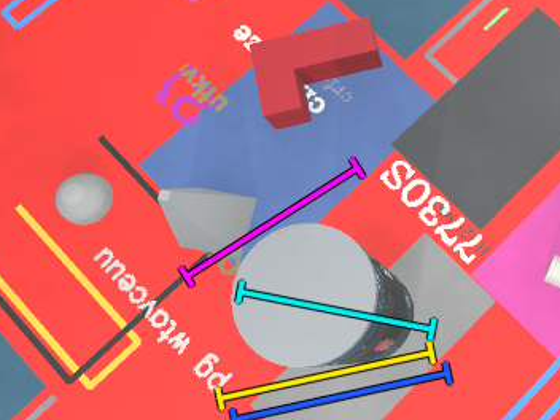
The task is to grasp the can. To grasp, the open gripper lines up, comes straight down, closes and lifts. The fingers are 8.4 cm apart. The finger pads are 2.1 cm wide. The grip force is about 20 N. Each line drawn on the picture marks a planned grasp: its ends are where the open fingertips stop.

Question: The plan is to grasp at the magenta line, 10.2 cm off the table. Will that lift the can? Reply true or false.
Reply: false
